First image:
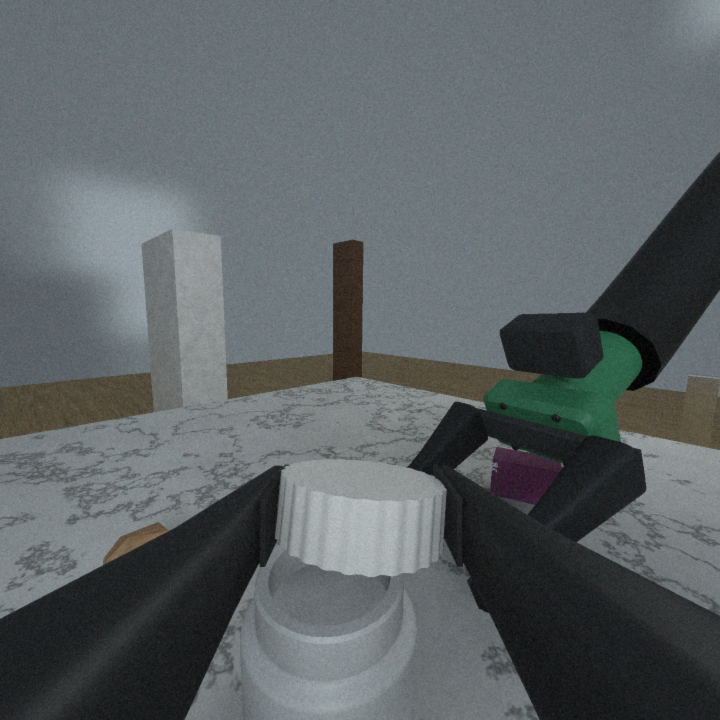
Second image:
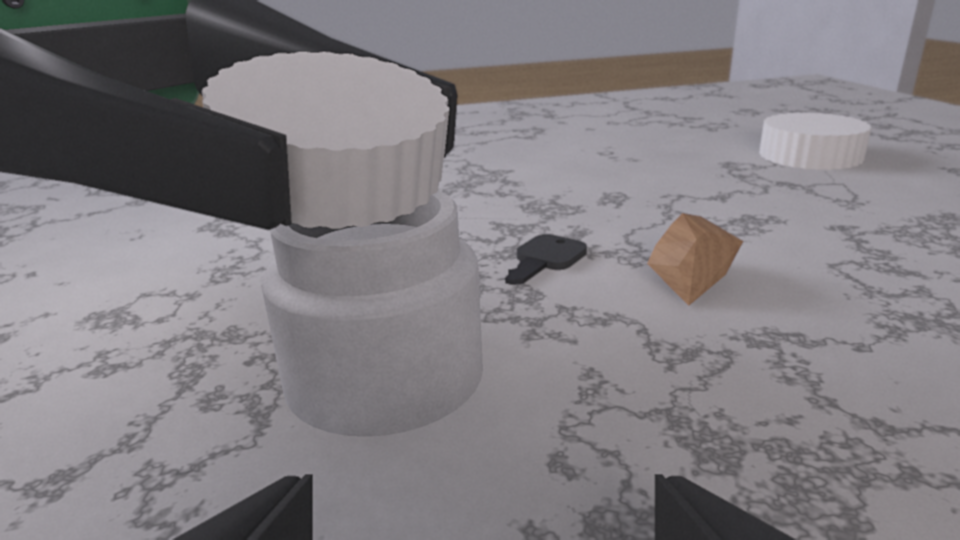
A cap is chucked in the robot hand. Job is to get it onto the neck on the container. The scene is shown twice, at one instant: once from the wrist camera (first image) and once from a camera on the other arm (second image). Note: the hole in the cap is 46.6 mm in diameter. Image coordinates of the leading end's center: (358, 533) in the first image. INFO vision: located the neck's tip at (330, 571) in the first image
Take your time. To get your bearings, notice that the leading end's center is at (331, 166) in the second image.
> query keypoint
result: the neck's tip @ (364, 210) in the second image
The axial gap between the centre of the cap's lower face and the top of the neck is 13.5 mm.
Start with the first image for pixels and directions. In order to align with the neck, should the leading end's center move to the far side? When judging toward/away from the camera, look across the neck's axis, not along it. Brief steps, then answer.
The first image: leading end at (358, 533), neck at (330, 571)
The second image: leading end at (331, 166), neck at (364, 210)
Let g be the gap along the axis, d the offset away from the first image's camera, and s the offset to the right in the first image
s ≈ 8.7 mm
In the first image it looks 9.6 mm out along the axis: 0.77 g + 0.64 d - 0.03 s = 9.6
In the second image it looks 10.7 mm out along the axis: 0.94 g - 0.22 d - 0.26 s = 10.7
Solving: g = 13.6 mm, d = -0.9 mm
Answer: Yes

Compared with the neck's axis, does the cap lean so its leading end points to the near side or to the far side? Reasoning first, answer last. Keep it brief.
Leading end at (358, 533)
10 mm back along its center line: (361, 499)
If it were straight, that would be at (359, 502)
The difference has a component of 4.2 px to the far side
At about 1.79 px/mm, that's 4.2 / 1.79 = 2.3 mm
Its back end leans asin(2.3 / 10) = 13° that way, so its leading end points to the near side
Answer: Near side

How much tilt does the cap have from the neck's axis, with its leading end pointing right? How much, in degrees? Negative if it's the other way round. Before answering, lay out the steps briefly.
Leading end at (358, 533)
10 mm back along its center line: (361, 499)
If it were straight, that would be at (359, 502)
The difference has a component of 2.8 px right
At about 3.26 px/mm, that's 2.8 / 3.26 = 0.9 mm
Its back end leans asin(0.9 / 10) = 5° that way, so its leading end points left
Answer: -5

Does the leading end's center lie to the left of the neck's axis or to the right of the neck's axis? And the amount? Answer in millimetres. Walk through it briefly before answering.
Leading end at (358, 533), neck at (330, 571)
Gap along the axis ≈ 13.5 mm
Pushed straight on, it lands at (358, 572)
Its miss has a component of 27.8 px right
Scale that way ≈ 3.2 px/mm
Offset = 27.8 / 3.2 = 8.7 mm
Answer: 8.7 mm right
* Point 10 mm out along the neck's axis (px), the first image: (330, 542)
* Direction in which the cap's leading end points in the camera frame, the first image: [-0.09, 0.99, -0.10]
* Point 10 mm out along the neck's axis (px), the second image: (359, 171)
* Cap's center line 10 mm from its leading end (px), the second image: (330, 126)
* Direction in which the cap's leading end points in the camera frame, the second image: [-0.13, 0.79, 0.60]
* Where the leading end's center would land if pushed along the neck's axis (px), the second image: (339, 221)

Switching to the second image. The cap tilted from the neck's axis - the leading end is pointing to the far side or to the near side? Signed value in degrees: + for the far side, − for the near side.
13

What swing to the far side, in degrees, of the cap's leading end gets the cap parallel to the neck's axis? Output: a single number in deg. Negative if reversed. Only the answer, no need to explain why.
-13
